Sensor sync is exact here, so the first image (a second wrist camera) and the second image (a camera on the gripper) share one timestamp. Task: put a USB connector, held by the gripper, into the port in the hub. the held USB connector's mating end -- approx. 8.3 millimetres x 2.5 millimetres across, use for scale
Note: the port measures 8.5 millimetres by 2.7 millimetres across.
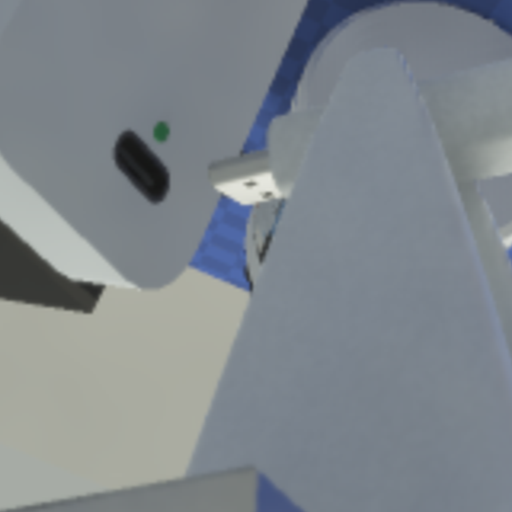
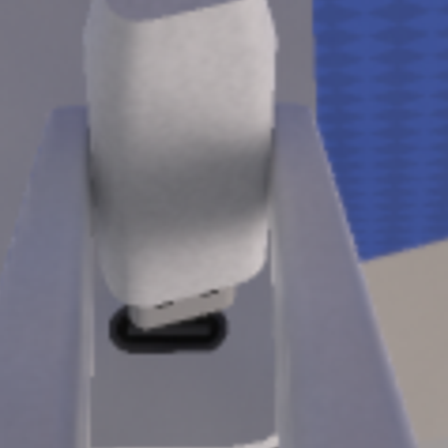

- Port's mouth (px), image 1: (142, 167)
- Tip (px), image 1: (226, 184)
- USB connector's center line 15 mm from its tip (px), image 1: (373, 149)
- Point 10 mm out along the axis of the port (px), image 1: (226, 175)
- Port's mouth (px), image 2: (168, 328)
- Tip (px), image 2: (182, 307)
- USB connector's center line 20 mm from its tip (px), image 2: (180, 152)
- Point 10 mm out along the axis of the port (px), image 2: (166, 302)
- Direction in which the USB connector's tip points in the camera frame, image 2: [0.00, 0.68, 0.74]
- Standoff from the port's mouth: 9.5 mm
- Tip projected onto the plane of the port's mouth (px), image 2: (183, 331)
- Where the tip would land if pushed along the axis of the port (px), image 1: (147, 176)
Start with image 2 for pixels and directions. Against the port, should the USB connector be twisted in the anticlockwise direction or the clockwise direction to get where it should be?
clockwise
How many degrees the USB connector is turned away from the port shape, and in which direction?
16° counterclockwise
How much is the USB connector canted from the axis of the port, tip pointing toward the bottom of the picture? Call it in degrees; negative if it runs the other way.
20
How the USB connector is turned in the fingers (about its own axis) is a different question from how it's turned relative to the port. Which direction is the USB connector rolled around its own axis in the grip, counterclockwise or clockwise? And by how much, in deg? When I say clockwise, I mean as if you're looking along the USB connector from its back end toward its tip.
16 deg counterclockwise
